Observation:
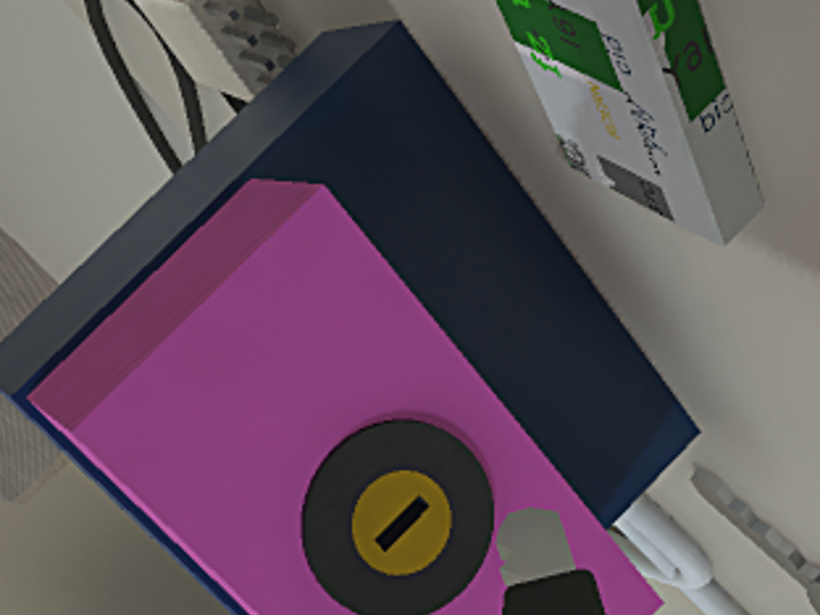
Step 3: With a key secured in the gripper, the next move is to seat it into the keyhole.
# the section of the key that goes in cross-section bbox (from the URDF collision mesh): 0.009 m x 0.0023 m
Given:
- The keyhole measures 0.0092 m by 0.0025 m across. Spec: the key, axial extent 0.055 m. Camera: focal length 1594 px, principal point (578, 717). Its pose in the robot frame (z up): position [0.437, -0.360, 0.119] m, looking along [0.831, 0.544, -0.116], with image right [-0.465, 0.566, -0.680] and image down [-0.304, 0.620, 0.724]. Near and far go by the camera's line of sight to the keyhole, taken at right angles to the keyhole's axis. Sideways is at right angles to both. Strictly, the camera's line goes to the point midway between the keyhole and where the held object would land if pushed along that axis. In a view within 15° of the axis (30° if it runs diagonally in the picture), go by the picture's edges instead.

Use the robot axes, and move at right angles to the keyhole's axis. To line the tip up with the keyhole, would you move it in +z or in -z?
+z

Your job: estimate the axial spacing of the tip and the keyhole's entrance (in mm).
36.5 mm

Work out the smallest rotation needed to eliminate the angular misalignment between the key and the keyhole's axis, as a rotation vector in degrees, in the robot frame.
[0, -24, 0]

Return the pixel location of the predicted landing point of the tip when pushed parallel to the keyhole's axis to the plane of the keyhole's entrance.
(407, 466)

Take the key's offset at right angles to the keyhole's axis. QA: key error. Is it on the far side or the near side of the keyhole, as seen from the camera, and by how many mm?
Near side, 3.1 mm

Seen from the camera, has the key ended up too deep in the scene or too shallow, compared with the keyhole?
Too shallow

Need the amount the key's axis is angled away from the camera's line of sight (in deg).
29°

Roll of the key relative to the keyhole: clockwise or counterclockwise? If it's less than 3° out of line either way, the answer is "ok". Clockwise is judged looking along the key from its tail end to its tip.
clockwise

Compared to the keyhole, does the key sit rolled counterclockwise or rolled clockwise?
clockwise

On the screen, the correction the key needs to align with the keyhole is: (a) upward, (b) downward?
(b) downward

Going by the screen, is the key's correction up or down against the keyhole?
The correction is down on the screen.

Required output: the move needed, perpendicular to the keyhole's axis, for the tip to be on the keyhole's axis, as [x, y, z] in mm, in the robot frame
[0.0, 5.4, 6.0]

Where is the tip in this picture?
(521, 518)

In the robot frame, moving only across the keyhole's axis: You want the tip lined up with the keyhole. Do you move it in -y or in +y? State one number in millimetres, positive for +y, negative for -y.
5.4

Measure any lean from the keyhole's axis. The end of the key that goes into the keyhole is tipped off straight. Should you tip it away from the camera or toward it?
toward

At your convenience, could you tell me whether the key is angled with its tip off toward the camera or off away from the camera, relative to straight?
Away

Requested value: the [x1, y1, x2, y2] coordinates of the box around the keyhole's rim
[373, 494, 430, 552]

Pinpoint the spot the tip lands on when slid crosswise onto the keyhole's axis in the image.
(513, 583)

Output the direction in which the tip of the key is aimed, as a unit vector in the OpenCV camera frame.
[-0.16, -0.57, 0.81]

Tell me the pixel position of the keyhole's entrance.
(402, 523)
